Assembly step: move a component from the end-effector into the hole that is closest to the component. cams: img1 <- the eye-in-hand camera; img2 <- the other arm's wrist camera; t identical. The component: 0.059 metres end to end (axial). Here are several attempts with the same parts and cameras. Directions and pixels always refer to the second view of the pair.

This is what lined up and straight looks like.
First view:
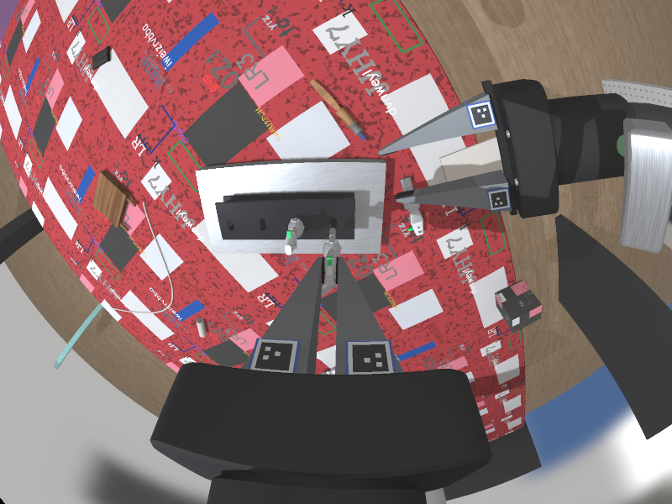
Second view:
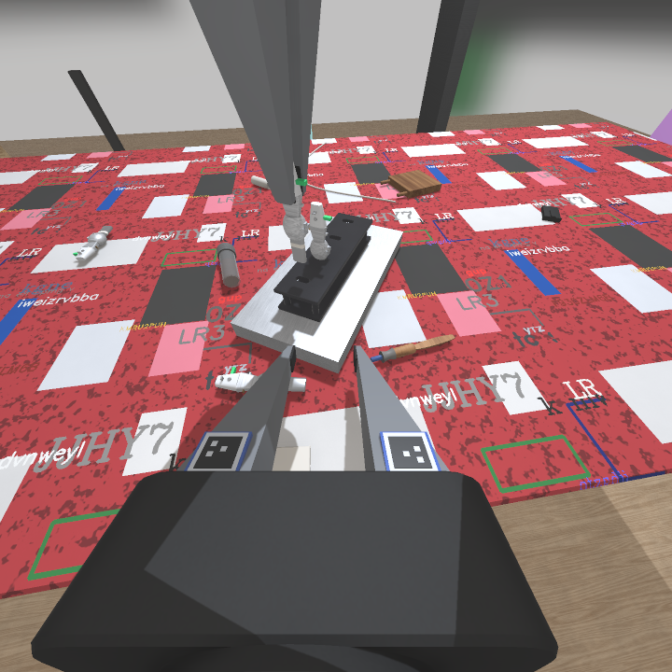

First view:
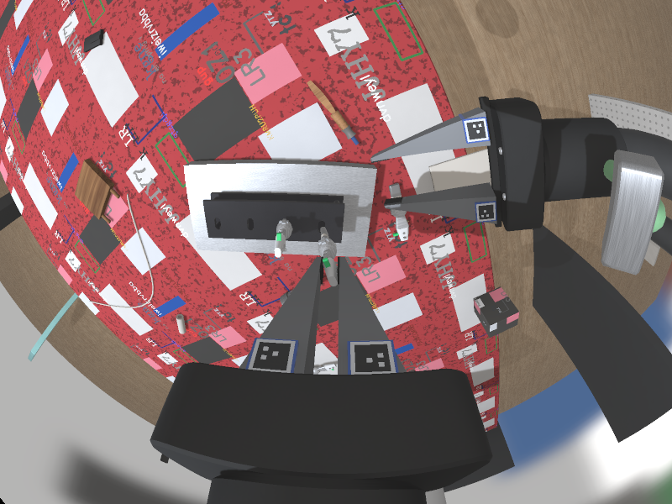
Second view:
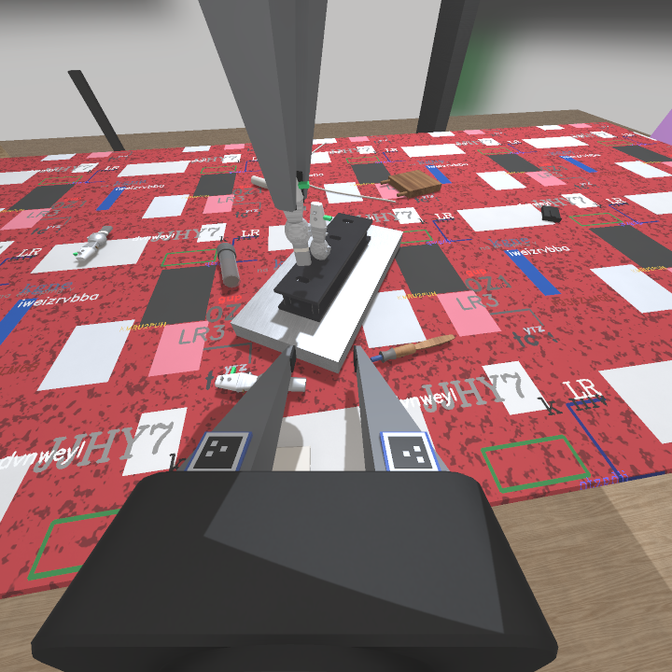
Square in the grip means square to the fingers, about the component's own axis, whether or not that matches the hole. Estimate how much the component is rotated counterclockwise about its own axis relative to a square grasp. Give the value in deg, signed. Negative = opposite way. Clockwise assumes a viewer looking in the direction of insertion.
19
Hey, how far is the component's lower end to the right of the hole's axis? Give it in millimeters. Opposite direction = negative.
2.5
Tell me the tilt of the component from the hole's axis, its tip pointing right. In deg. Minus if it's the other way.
3
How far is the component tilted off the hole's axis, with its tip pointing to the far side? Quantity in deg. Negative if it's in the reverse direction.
4
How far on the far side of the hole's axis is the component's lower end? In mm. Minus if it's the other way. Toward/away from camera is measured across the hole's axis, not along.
-4.0
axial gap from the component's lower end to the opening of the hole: 16.4 mm

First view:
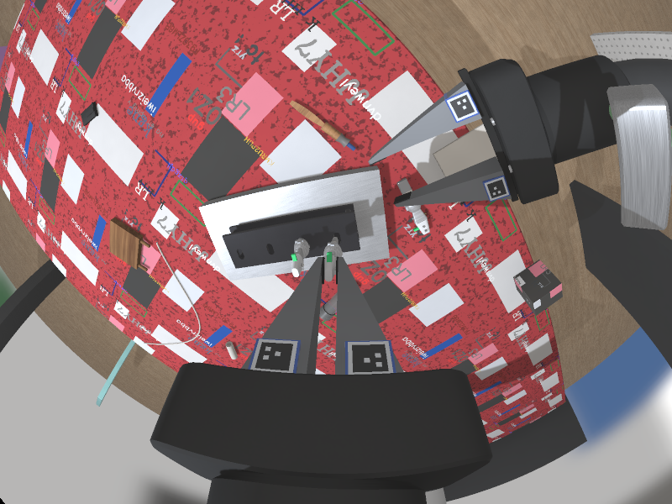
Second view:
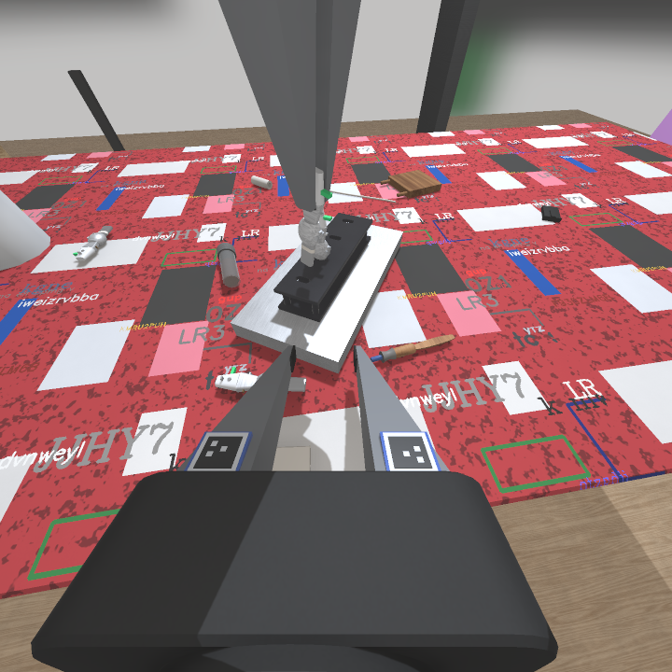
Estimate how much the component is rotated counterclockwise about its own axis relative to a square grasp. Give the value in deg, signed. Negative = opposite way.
0
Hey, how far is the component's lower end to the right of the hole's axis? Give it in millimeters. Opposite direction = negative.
4.4
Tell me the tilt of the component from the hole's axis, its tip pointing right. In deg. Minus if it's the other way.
-10
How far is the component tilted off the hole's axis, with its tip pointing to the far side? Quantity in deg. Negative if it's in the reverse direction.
6
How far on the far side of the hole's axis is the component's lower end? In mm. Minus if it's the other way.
-2.2
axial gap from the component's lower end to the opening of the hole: 15.6 mm
